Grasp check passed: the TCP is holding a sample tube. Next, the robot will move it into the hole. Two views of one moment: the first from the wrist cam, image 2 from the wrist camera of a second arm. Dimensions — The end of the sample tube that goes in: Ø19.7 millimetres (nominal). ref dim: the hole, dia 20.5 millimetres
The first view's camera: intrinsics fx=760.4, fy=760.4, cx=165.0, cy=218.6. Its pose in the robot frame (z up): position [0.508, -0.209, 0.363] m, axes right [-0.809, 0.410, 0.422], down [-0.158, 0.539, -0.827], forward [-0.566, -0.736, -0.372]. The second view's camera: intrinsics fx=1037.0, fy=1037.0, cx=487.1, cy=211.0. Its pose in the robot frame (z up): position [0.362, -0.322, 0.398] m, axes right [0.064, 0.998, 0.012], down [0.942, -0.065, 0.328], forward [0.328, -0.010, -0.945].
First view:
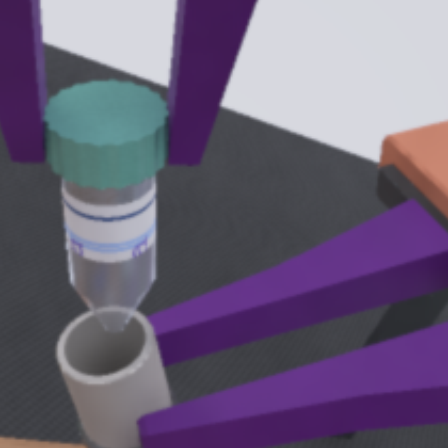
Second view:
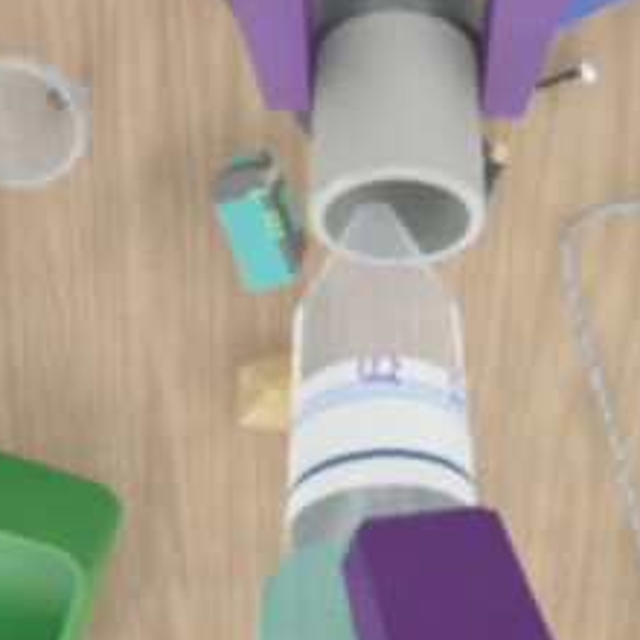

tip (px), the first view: [114, 325]
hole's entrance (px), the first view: [104, 342]
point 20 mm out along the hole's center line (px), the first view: [86, 285]
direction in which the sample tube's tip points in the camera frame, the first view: [-0.01, 0.78, 0.63]
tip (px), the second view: [374, 215]
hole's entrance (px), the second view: [397, 221]
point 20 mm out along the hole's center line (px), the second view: [397, 353]
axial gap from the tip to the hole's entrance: 1 mm
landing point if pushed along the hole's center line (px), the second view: [374, 207]
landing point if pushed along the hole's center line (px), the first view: [115, 328]
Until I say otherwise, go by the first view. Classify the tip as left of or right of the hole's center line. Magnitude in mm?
4 mm right
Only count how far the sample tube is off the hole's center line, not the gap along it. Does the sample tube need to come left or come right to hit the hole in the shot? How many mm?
Left, 4 mm
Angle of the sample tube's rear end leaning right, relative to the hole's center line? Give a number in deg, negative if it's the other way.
9.9
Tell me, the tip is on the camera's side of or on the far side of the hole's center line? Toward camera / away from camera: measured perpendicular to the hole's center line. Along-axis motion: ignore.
far side
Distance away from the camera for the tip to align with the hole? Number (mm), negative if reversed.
-3
